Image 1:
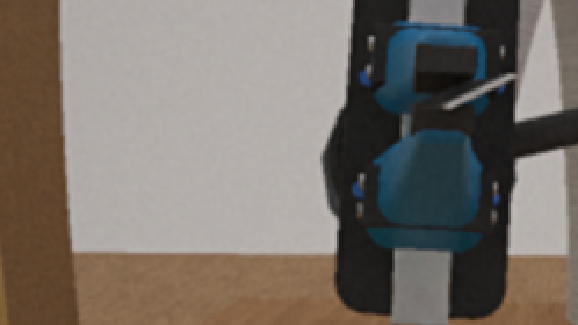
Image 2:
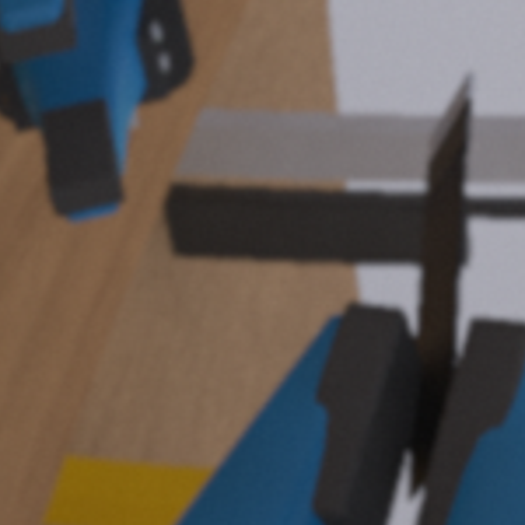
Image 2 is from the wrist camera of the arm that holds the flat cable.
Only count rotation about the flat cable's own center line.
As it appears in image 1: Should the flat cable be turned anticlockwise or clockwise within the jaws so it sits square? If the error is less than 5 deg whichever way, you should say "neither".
Clockwise
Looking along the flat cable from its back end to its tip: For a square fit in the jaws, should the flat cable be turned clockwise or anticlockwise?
Anticlockwise
